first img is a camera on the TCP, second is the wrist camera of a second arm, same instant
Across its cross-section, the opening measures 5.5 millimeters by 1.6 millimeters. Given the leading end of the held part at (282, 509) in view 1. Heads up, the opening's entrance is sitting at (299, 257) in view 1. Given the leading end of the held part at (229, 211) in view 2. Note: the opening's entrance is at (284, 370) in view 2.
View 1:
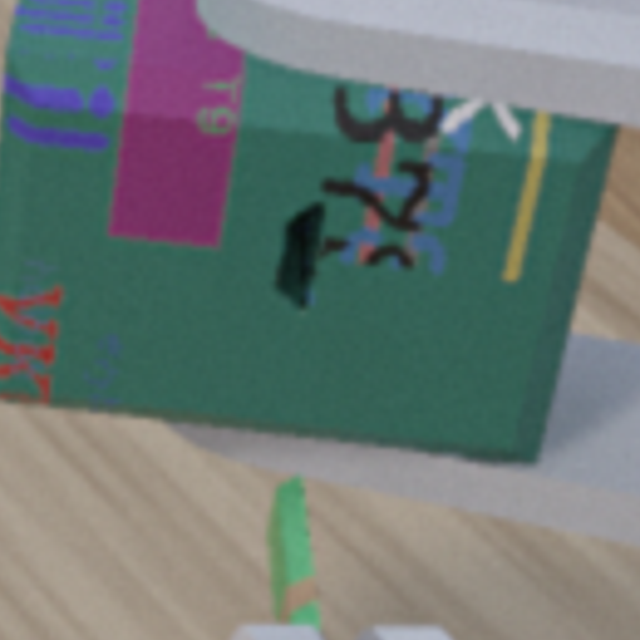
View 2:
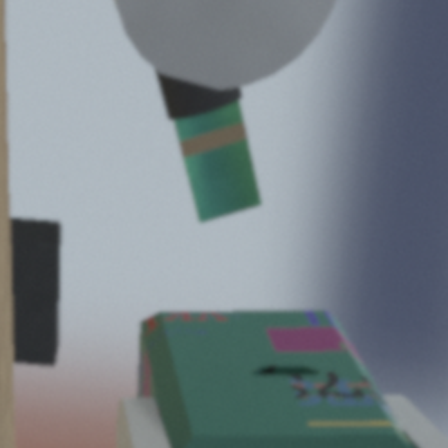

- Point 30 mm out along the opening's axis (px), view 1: (296, 624)
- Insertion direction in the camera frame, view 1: [0.15, -0.58, 0.80]
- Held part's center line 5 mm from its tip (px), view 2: (215, 153)
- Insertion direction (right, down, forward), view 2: [0.01, 0.89, 0.45]
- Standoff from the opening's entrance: 13 mm
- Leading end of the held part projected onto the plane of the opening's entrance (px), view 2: (218, 371)
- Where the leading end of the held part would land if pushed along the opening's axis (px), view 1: (284, 358)
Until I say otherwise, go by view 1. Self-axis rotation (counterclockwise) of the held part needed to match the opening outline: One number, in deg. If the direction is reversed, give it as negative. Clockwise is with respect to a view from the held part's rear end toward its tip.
-1
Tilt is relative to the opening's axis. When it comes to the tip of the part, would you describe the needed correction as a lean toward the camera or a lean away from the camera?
Away
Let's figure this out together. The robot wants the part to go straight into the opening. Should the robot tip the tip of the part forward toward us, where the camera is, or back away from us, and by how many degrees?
Back away from us, 18 degrees.
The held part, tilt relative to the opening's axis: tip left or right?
Left
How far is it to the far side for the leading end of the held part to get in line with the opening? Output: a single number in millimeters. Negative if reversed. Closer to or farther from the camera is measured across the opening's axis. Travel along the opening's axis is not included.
-5
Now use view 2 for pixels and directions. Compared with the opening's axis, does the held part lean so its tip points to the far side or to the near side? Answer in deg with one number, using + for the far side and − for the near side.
11
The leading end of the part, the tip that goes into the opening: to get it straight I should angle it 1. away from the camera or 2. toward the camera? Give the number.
2
